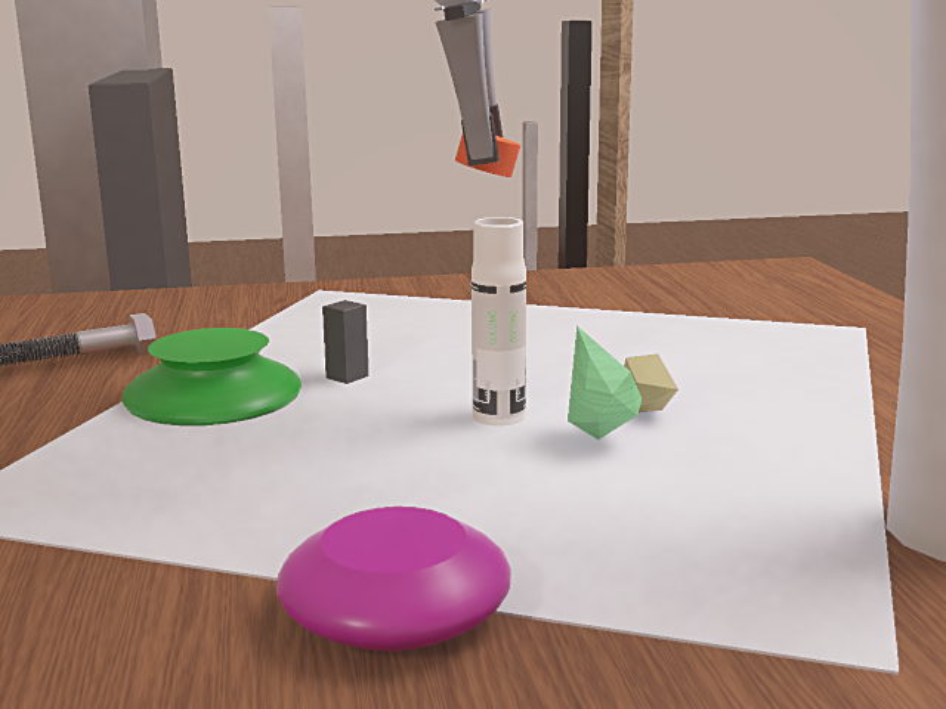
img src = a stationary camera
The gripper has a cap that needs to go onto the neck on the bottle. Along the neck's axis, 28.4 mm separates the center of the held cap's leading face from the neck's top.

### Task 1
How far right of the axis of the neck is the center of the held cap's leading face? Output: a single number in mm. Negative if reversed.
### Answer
-8.1

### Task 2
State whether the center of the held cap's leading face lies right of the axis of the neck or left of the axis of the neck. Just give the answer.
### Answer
left

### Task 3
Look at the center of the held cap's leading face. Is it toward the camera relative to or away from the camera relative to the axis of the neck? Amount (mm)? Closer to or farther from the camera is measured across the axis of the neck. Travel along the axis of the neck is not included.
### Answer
Can't tell exactly from this view: probably between 10.0 mm toward and 8.0 mm away. I'd look again from closer, or from another side.

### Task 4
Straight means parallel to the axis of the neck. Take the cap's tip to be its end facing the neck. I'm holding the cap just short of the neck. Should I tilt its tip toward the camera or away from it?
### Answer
Away from the camera.

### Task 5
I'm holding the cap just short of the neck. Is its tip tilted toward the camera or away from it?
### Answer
Toward the camera.
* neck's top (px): [498, 221]
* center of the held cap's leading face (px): [483, 168]
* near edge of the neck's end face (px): [498, 226]
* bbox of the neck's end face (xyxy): [474, 217, 522, 226]
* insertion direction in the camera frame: [0.01, 0.95, 0.30]
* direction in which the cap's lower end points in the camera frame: [-0.28, 0.93, 0.25]
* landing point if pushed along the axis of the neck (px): [483, 221]
